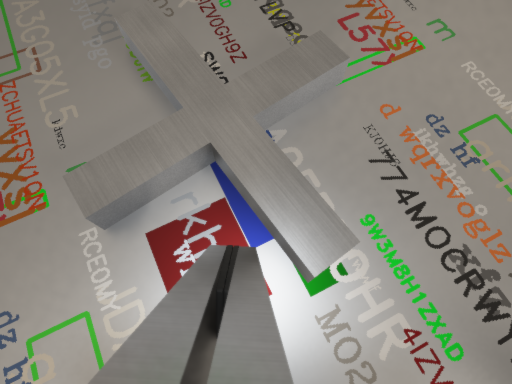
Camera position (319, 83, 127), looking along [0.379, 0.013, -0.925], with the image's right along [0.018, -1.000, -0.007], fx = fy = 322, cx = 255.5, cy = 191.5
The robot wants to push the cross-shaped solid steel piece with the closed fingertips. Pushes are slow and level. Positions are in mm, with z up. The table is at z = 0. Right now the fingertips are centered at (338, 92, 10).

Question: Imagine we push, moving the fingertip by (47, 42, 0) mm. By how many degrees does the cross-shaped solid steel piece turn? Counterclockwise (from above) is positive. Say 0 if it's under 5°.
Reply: -19
